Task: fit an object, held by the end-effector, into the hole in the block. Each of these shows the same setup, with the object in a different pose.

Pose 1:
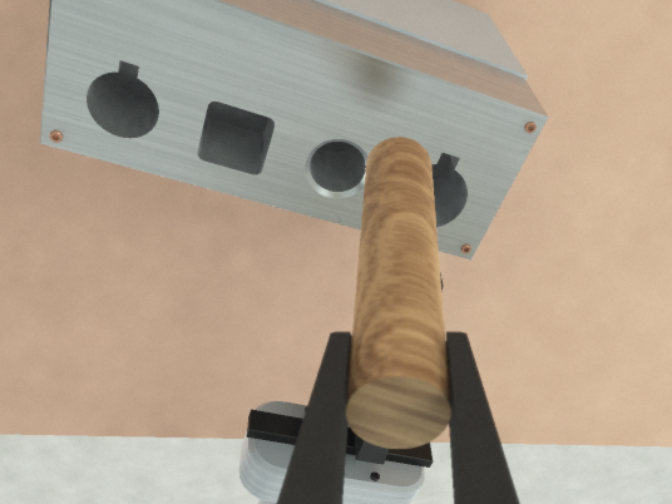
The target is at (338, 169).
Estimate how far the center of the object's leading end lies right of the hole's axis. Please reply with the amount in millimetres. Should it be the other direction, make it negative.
21.1

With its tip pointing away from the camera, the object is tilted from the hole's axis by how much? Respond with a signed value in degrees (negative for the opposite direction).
2
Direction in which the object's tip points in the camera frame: [0.00, -0.63, 0.77]

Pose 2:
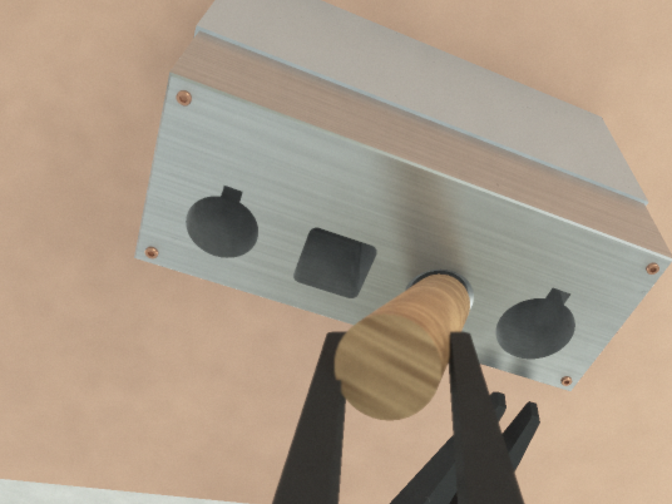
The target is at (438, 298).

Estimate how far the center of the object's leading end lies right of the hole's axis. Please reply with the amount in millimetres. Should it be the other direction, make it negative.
0.2

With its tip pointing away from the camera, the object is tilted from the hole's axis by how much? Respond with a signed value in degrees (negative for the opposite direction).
32
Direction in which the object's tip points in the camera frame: [0.15, -0.14, 0.98]

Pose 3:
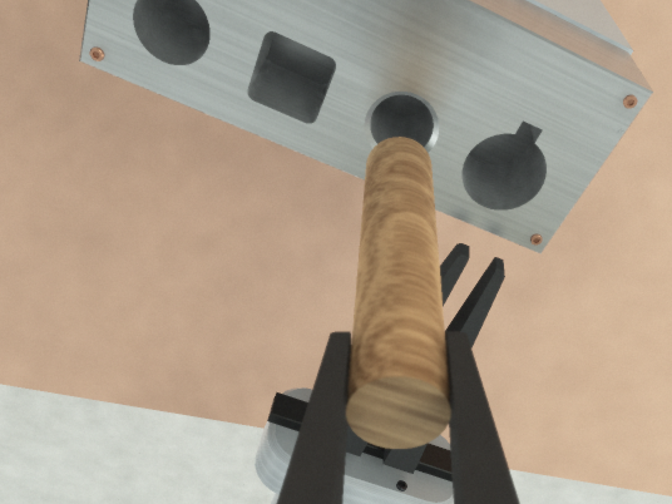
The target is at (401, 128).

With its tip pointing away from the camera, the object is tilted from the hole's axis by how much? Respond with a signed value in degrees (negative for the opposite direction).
0
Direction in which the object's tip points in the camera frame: [0.00, -0.63, 0.77]

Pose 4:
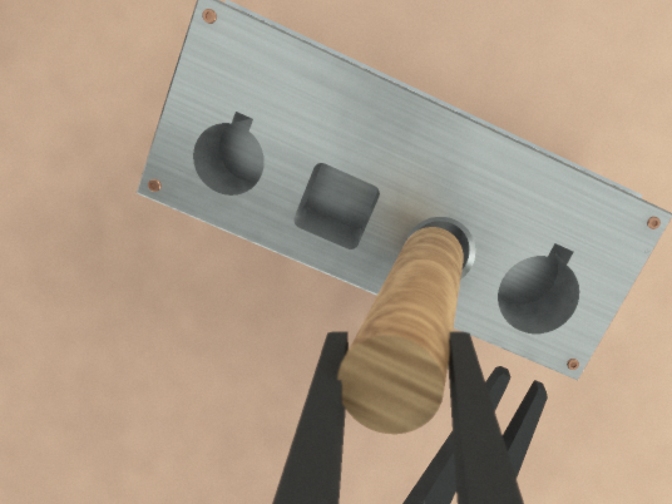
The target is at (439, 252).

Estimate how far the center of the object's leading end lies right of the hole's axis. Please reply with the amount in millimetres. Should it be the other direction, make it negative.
-2.9

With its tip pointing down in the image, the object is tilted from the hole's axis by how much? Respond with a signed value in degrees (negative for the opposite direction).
0
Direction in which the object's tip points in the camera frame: [0.12, -0.33, 0.94]

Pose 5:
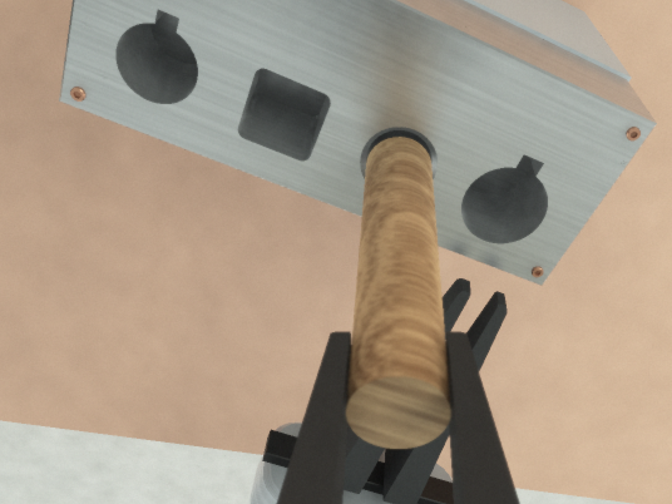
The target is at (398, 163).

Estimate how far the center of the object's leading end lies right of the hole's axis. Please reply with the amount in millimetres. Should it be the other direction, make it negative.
0.0

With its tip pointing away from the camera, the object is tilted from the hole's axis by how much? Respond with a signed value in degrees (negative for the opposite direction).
0
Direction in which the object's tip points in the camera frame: [0.00, -0.63, 0.77]

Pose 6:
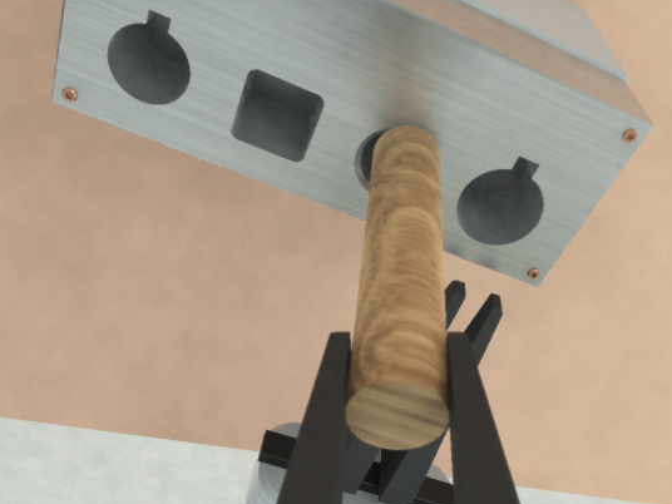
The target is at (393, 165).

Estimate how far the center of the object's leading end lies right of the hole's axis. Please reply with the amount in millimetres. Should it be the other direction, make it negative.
4.2

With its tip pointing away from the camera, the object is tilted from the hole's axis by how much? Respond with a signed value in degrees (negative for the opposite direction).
-2
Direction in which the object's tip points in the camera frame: [0.03, -0.67, 0.74]

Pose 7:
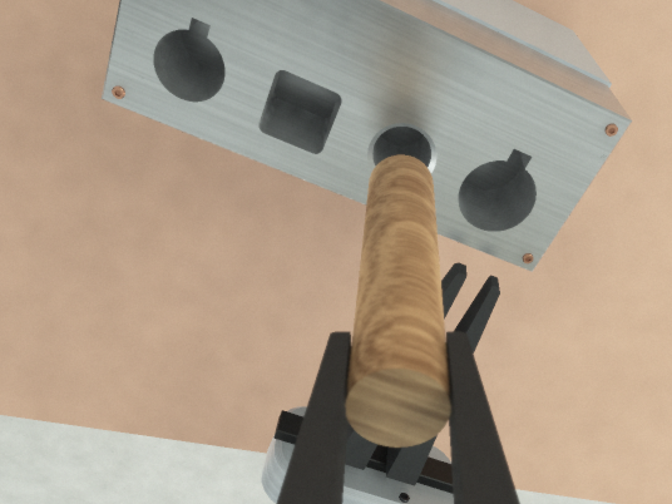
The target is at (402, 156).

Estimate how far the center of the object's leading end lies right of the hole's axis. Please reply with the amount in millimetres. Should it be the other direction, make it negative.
-0.2

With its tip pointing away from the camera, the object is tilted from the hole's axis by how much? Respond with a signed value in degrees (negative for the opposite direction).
2
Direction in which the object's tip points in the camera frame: [0.01, -0.58, 0.82]
